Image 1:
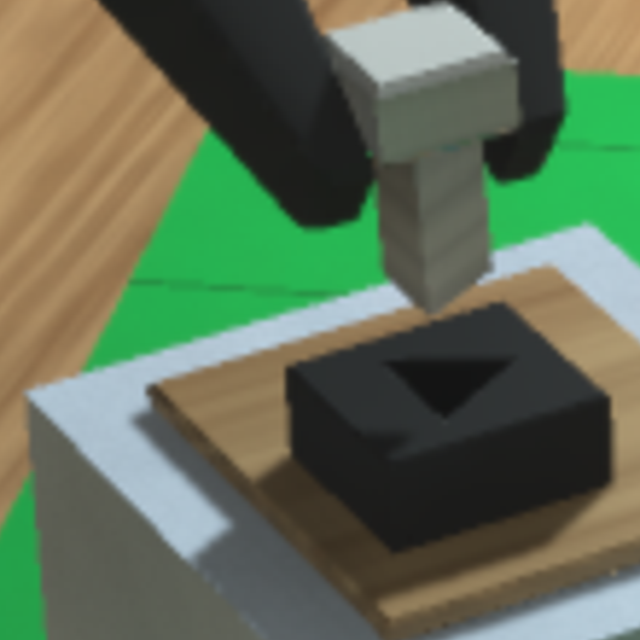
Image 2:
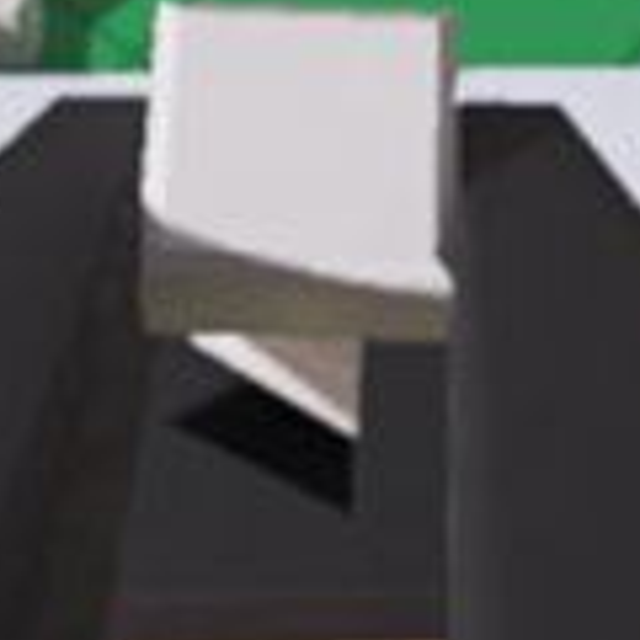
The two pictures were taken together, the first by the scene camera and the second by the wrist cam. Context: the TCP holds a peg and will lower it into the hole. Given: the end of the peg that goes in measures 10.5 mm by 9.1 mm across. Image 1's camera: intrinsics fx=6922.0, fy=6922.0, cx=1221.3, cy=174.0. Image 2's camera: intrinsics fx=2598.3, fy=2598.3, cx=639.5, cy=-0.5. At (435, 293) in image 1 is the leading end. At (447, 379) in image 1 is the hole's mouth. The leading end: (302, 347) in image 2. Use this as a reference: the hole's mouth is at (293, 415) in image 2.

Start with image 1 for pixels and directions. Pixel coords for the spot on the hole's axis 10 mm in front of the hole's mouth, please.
(442, 288)

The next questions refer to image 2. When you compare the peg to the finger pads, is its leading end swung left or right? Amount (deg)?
Left, 2°

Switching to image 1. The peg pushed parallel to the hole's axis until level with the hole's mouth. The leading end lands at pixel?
(440, 381)

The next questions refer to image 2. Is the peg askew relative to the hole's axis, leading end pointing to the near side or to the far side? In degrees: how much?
Far side, 2°

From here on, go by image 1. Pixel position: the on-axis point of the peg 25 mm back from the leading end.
(414, 59)

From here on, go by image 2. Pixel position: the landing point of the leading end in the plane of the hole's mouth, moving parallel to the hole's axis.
(306, 414)

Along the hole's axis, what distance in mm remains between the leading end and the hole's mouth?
10 mm

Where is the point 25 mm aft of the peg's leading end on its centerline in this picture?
(303, 148)

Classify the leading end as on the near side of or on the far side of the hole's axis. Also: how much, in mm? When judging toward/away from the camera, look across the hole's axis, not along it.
0 mm

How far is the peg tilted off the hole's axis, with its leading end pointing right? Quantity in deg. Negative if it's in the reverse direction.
-1

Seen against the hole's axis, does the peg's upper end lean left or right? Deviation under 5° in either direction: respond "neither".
neither

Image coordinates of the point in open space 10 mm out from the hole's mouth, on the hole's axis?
(288, 346)

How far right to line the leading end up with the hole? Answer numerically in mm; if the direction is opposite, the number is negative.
-1

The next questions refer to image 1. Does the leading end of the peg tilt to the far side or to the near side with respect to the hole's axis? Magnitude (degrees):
Near side, 1°
